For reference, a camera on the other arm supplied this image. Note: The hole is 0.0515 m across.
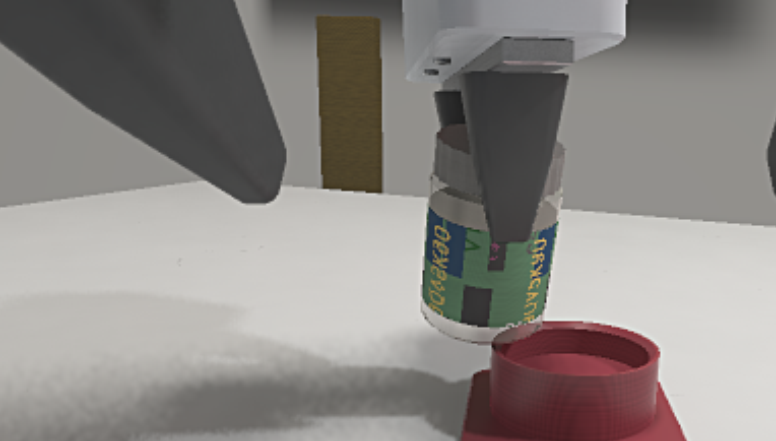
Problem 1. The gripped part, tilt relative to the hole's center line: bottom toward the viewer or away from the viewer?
away
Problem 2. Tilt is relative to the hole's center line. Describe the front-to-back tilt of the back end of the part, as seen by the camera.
Leaning toward the camera
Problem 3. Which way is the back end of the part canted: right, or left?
It's canted right.
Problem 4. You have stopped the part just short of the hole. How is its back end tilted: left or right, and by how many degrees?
Right, 5°
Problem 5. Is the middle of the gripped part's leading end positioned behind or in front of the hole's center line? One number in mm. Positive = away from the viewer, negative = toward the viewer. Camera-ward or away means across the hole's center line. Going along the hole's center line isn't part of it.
+10.0
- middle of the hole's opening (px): (575, 345)
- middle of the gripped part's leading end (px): (482, 315)
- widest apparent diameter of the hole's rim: 148 px
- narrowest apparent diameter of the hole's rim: 48 px
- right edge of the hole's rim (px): (649, 348)
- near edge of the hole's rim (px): (579, 372)
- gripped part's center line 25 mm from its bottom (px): (489, 251)
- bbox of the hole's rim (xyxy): [501, 323, 650, 372]
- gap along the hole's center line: 6.6 mm
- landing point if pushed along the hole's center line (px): (481, 333)
